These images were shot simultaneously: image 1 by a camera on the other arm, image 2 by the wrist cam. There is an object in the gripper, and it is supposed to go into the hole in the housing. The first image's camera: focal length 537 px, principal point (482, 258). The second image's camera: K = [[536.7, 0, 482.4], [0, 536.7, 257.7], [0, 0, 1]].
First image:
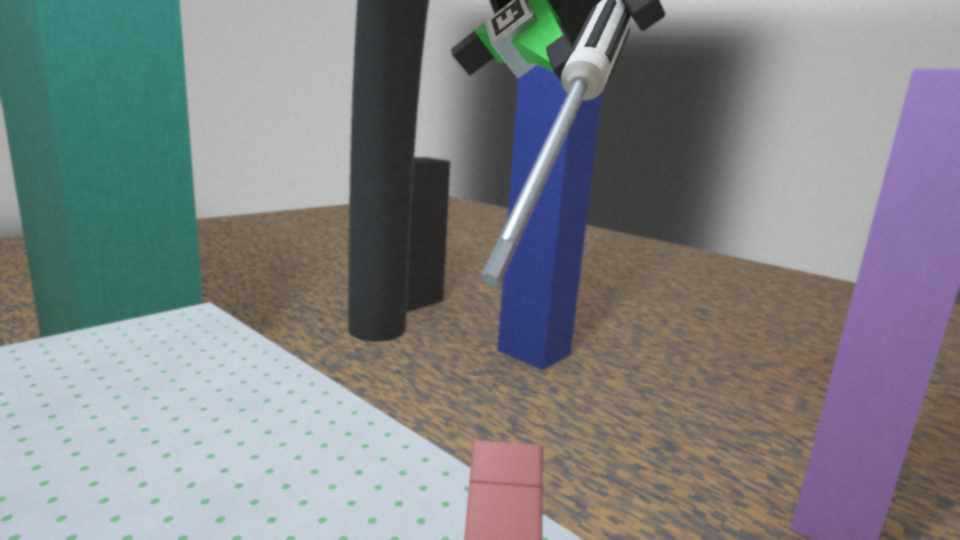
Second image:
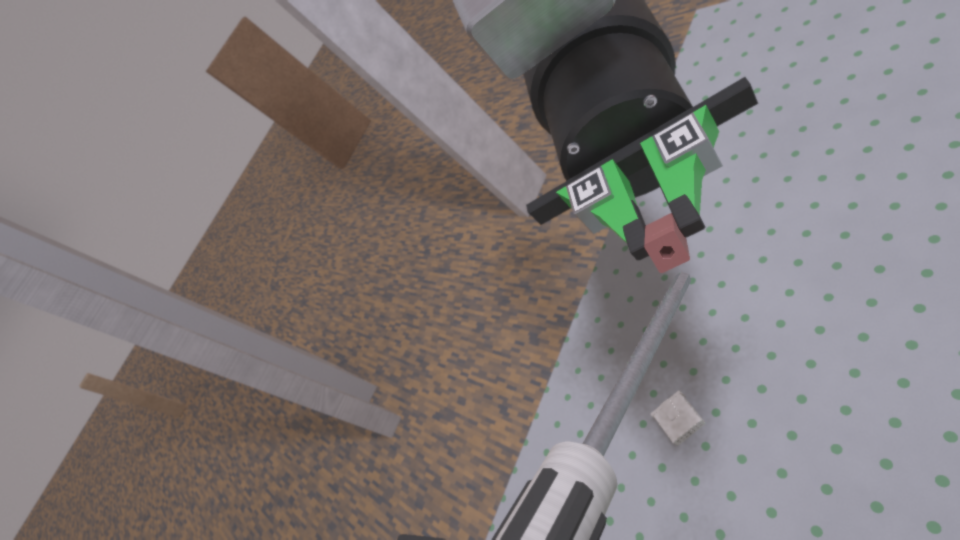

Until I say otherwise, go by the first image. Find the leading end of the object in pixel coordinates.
(490, 280)
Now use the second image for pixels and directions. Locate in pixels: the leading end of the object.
(683, 277)
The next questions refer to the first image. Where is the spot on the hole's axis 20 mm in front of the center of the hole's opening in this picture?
(512, 348)
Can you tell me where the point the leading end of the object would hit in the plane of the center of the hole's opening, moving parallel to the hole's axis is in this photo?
(475, 449)
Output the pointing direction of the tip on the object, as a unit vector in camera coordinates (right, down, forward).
[-0.36, 0.74, -0.57]
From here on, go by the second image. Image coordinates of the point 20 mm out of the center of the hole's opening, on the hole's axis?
(668, 273)
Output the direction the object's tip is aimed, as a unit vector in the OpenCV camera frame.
[0.52, -0.42, 0.75]
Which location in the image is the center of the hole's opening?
(667, 252)
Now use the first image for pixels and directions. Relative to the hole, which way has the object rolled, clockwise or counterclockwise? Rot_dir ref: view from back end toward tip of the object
clockwise
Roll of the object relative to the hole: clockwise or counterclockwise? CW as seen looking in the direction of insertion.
clockwise
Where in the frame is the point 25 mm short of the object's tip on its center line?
(528, 197)
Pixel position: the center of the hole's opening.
(507, 455)
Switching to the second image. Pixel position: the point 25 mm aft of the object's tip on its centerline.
(658, 324)
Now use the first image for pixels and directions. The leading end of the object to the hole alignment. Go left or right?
right
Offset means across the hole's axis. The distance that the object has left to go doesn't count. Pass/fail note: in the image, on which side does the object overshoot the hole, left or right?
Left
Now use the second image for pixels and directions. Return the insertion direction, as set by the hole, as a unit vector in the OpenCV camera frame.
[0.29, -0.32, 0.90]
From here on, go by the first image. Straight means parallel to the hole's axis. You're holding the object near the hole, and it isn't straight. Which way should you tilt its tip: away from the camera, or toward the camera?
toward
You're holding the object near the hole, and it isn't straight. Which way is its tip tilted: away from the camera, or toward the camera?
away
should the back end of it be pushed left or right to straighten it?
left
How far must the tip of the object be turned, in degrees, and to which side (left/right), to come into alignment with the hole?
17 degrees, right
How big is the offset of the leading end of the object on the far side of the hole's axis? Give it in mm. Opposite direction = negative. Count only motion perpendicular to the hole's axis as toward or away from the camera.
-1.7
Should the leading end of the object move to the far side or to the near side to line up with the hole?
far side
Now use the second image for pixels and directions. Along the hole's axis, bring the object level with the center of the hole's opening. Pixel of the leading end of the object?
(678, 240)
